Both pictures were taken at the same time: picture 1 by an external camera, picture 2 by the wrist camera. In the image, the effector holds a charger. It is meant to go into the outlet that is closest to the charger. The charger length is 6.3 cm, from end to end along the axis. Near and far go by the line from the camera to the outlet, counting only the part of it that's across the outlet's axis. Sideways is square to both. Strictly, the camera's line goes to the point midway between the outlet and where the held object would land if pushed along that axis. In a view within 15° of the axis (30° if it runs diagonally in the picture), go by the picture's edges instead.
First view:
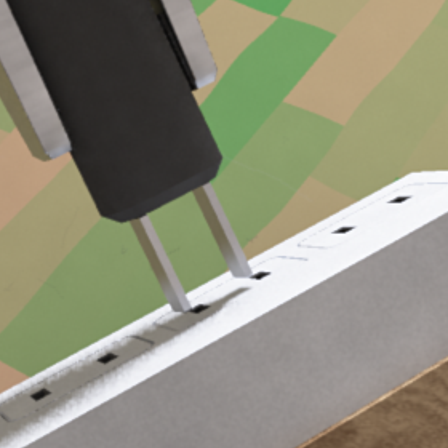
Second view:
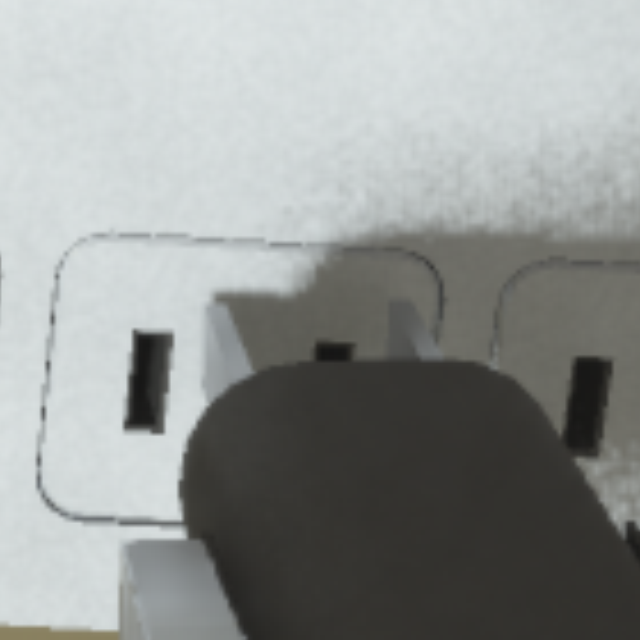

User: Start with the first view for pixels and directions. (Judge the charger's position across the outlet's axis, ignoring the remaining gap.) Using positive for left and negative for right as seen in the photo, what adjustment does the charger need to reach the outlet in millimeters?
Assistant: -2.6 mm

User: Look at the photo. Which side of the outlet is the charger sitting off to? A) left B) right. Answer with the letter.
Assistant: A

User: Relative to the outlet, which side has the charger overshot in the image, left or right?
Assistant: Left

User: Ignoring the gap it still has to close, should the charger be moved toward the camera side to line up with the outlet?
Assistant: No

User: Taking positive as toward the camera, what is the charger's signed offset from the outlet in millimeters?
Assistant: +5.2 mm
